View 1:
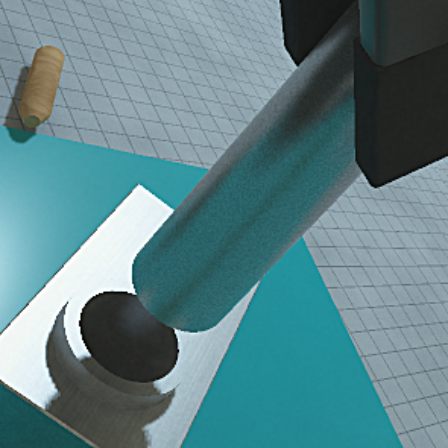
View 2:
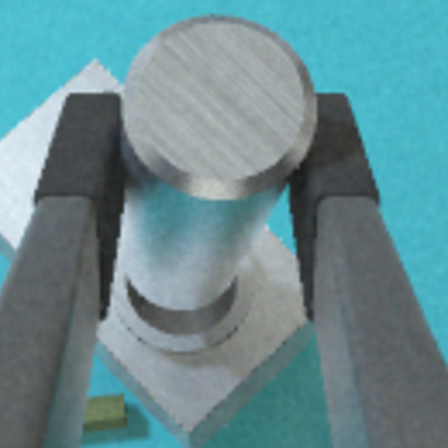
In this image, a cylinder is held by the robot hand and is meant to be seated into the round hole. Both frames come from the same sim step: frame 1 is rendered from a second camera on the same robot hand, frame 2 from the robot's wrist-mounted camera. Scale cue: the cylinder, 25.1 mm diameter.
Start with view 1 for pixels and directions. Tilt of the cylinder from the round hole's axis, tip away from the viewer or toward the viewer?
Away

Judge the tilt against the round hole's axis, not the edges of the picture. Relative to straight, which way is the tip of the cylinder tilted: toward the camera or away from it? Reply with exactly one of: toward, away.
away

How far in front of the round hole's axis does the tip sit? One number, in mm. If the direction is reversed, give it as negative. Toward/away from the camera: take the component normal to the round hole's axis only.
-1.4

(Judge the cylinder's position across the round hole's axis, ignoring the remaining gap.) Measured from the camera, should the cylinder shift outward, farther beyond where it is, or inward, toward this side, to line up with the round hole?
Inward

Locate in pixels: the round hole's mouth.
[130, 334]

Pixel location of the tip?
[176, 289]

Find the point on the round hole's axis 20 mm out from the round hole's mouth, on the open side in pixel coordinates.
[179, 279]

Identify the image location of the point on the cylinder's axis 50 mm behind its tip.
[301, 152]

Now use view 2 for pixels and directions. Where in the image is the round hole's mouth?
[182, 280]

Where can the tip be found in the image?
[180, 254]

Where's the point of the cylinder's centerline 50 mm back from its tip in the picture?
[195, 198]

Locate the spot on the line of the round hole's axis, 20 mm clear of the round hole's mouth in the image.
[180, 258]

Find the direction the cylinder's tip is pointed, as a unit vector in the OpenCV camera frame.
[-0.07, 0.26, 0.96]

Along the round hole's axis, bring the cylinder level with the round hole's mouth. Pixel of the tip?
[182, 273]

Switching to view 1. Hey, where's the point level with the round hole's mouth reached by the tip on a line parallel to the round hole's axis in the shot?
[137, 334]

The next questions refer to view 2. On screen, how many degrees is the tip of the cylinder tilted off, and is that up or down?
4°, up

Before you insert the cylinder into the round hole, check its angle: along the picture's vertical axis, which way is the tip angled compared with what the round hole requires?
Up
